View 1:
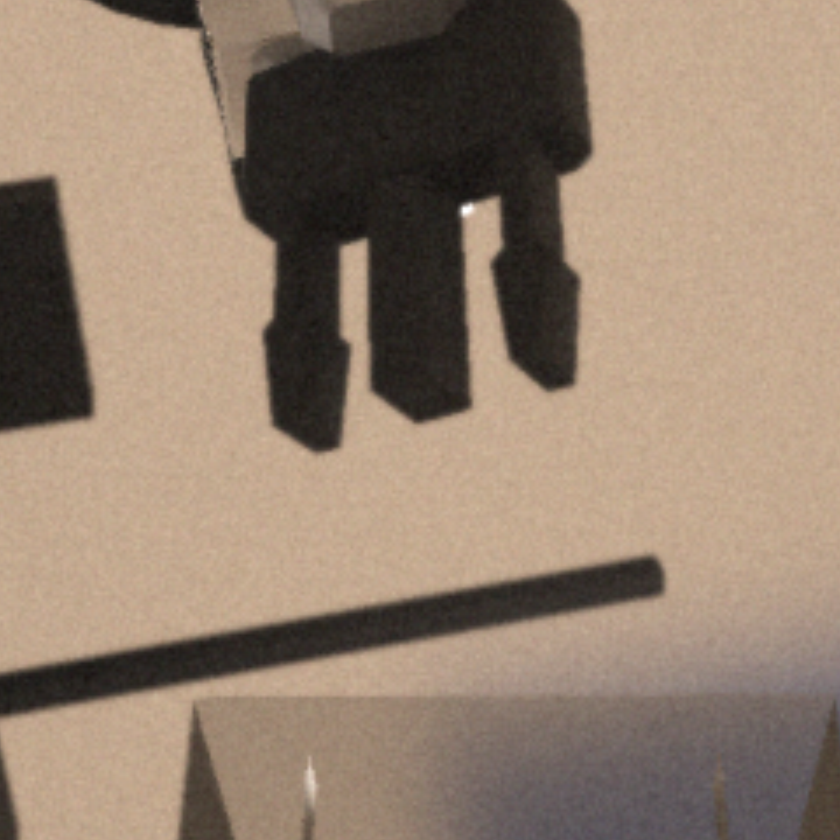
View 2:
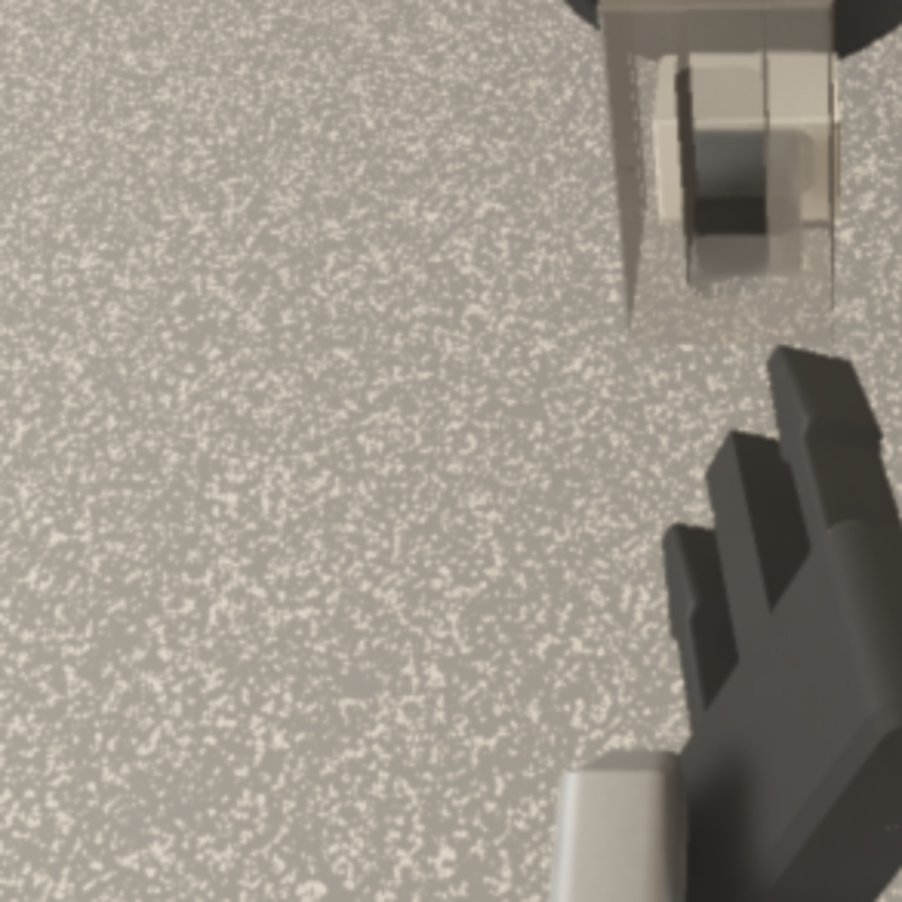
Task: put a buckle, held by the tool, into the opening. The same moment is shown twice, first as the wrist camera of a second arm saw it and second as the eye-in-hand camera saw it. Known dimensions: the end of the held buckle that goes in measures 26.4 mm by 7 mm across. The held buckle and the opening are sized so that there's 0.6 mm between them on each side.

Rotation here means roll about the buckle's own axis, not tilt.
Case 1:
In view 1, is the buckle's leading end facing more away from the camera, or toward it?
Toward
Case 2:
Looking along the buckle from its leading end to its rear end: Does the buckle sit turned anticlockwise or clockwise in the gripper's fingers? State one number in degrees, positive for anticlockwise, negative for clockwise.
27.1
